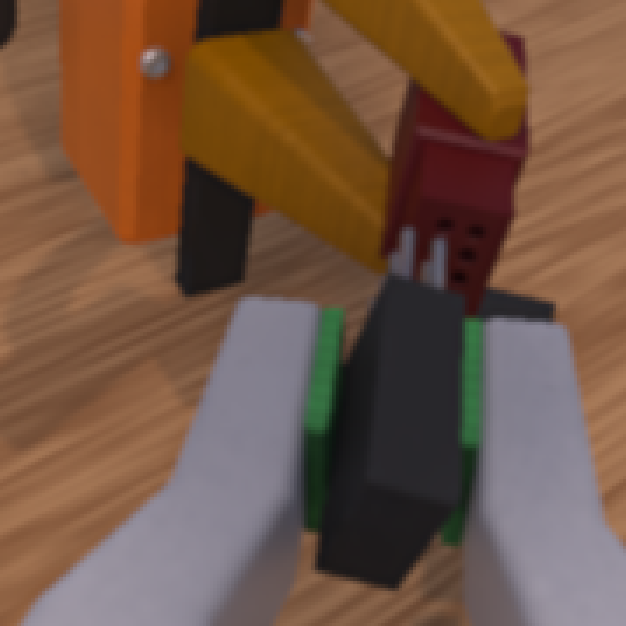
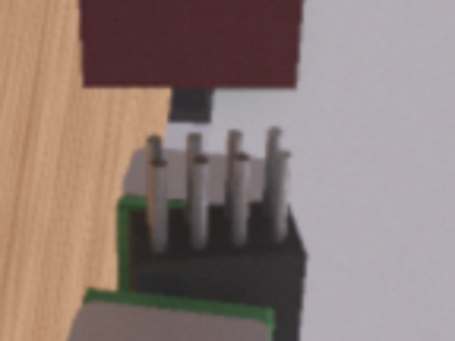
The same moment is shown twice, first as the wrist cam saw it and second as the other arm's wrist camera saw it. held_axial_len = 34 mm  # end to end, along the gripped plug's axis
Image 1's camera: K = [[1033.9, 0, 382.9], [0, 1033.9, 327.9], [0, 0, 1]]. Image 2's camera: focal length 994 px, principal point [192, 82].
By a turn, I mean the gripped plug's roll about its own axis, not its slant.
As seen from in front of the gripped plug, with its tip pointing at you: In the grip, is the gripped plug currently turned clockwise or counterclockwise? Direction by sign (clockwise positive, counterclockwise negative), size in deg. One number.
-17
